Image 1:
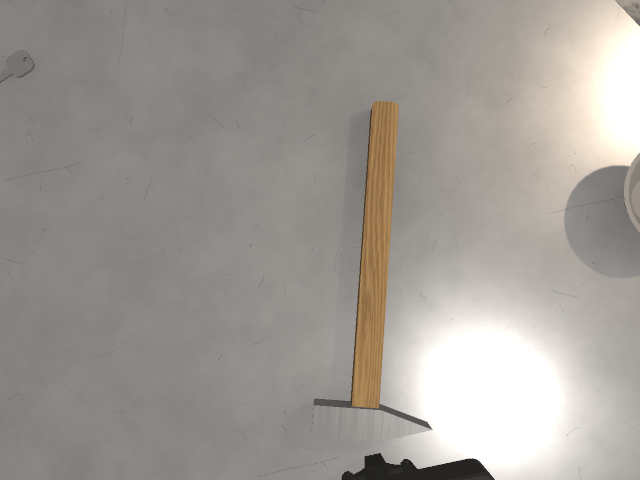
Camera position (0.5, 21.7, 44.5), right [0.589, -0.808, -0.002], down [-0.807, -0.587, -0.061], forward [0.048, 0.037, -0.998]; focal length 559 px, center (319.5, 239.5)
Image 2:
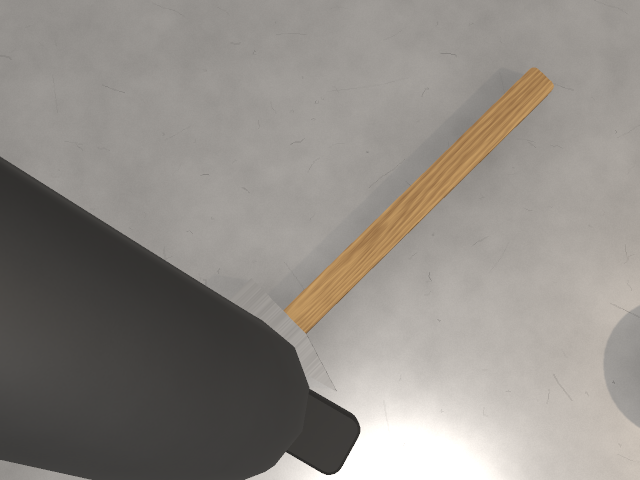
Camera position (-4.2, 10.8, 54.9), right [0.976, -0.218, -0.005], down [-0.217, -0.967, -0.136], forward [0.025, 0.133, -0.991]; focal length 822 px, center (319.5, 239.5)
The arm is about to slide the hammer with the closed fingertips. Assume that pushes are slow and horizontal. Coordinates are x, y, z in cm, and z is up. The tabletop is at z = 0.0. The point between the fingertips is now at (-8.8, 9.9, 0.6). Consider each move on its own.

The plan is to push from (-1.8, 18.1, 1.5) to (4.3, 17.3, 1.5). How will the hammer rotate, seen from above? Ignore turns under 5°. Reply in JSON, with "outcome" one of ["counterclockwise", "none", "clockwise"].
{"outcome": "clockwise"}

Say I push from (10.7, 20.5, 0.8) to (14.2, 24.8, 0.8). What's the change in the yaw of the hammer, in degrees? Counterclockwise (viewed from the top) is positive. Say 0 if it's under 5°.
0

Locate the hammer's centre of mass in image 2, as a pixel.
(300, 311)

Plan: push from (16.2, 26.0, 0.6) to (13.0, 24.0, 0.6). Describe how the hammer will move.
It slides along with almost no turn.

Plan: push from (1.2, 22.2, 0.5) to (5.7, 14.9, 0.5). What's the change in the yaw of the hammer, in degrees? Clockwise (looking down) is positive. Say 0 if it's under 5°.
30

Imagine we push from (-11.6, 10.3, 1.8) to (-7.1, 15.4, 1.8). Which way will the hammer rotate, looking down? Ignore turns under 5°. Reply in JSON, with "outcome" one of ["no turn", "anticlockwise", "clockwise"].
{"outcome": "clockwise"}
